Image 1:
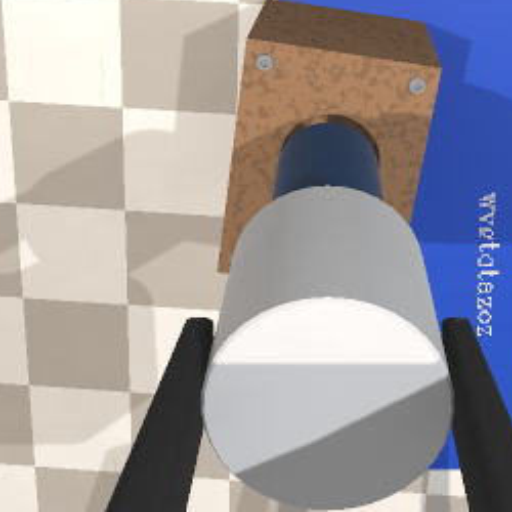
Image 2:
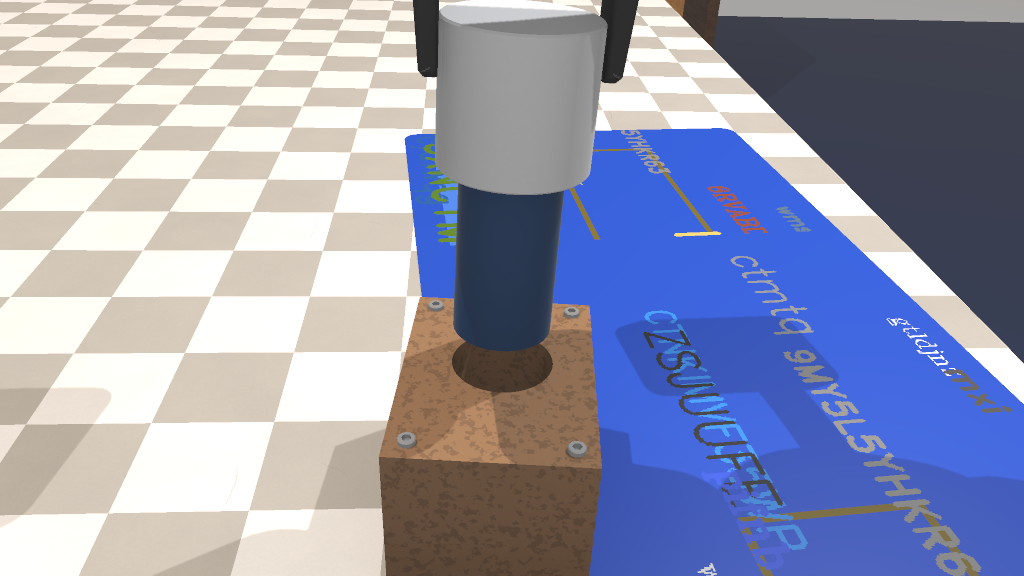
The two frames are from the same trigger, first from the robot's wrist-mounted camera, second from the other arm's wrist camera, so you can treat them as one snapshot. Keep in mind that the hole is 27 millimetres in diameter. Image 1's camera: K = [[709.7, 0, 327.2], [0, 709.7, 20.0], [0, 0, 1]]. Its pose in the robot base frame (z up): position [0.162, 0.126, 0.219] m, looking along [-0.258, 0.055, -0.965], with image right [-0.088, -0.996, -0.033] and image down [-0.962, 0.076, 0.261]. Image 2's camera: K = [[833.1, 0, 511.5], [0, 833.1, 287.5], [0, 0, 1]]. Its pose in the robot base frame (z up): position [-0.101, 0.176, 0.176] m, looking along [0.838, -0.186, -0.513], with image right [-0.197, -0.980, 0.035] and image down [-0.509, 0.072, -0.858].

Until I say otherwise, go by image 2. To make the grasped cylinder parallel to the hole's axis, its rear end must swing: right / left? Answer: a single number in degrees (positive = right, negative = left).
-1.7

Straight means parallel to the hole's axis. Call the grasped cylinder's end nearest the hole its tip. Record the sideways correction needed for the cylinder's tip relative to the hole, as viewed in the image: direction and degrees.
Right, 1.7°

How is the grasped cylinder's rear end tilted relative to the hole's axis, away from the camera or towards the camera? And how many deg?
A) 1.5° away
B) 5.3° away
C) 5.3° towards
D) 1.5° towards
A

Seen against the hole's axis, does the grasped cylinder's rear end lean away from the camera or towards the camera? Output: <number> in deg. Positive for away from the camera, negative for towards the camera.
1.5

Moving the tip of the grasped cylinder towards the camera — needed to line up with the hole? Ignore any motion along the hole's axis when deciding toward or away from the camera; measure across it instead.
yes

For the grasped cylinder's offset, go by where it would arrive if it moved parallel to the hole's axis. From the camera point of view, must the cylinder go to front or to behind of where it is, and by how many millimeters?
To front, 2.5 mm

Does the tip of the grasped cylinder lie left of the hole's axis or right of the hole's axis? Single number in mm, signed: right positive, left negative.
-0.5

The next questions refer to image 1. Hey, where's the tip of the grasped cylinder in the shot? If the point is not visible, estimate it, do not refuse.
(327, 169)

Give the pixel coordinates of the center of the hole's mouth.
(329, 160)

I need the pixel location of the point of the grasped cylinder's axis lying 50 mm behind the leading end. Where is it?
(327, 289)

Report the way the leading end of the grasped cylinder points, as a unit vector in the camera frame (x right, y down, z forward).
[0.00, -0.24, 0.97]

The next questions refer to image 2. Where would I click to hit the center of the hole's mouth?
(502, 361)

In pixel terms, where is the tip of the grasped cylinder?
(501, 324)

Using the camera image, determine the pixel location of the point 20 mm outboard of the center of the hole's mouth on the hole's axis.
(504, 297)

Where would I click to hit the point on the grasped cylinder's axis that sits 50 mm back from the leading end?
(514, 143)

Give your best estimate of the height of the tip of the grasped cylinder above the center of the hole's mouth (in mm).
10.2 mm

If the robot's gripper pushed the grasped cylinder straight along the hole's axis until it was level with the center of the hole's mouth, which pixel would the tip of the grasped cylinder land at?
(500, 355)

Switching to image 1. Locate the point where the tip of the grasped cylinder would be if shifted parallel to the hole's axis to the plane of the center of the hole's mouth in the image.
(328, 152)

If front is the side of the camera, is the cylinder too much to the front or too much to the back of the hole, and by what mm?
Too much to the front, 2.6 mm.
